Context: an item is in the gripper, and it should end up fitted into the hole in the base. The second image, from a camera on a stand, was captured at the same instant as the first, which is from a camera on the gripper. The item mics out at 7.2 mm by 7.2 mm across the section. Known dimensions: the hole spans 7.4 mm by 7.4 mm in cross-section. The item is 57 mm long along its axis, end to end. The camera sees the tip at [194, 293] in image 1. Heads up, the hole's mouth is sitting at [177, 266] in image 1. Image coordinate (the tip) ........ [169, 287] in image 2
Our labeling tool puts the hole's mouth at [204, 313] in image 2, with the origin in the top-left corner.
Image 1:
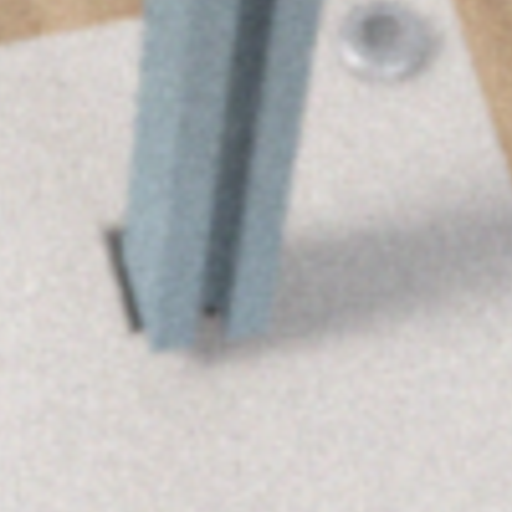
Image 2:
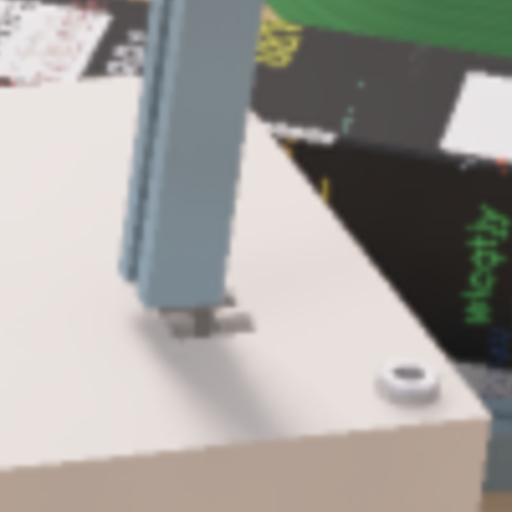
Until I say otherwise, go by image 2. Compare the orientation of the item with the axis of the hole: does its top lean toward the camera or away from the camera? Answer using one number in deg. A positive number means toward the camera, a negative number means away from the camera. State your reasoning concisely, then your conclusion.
If it were straight, the item would be seen about 62° from end-on
It's seen about 64° from end-on
Its top leans 64 - 62 = 2° away from the camera, so its tip points toward the camera
So: -2
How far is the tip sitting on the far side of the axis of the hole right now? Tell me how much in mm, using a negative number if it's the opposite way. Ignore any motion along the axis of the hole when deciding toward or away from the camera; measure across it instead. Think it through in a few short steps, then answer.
Image 2: tip at [169, 287], hole at [204, 313]
Image 1: tip at [194, 293], hole at [177, 266]
Let g be the gap along the axis, d the offset away from image 2's camera, and s the offset to the right in image 2
s ≈ -3.2 mm
In image 2 it looks 2.0 mm out along the axis: 0.88 g + 0.47 d = 2.0
In image 1 it looks 1.3 mm across the axis (right is positive): -1.0 d - 0.02 s = 1.3
Solving: g = 2.9 mm, d = -1.2 mm
So: -1.2
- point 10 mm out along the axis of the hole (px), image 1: [190, 187]
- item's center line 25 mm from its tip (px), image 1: [223, 62]
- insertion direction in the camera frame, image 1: [0.00, 0.39, 0.92]
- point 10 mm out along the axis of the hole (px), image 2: [213, 211]
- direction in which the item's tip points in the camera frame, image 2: [-0.12, 0.88, 0.45]
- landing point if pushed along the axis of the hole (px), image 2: [167, 316]
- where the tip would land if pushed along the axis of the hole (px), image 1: [190, 314]
